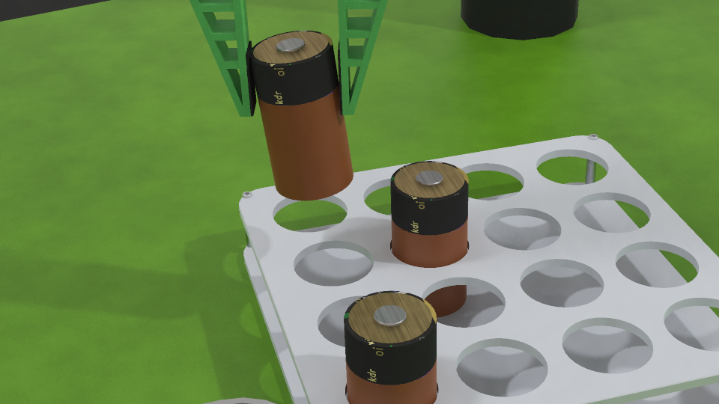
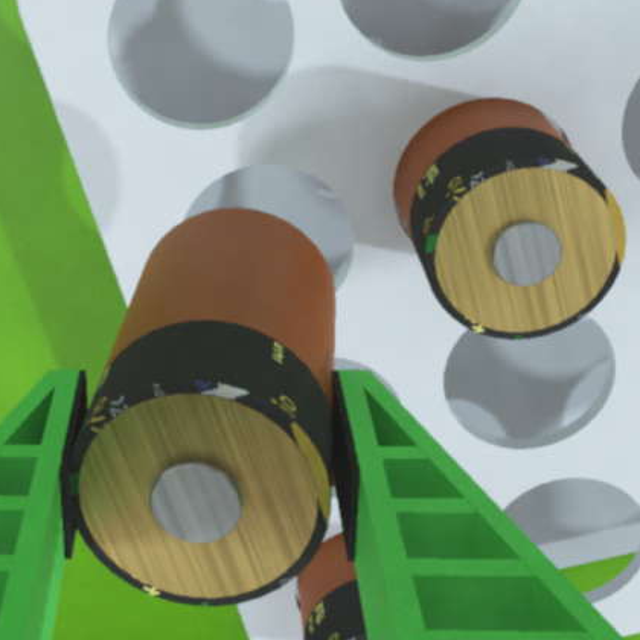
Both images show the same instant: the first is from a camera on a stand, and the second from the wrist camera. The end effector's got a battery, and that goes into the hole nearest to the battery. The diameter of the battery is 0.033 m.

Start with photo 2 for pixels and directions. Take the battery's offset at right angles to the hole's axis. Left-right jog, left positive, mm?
-6 mm
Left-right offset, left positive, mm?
6 mm
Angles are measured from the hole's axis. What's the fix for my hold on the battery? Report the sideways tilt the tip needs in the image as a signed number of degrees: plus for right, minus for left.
-6°
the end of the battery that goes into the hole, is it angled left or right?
right
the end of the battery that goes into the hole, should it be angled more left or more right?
left
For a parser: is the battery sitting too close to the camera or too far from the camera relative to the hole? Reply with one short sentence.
It is too close to the camera.
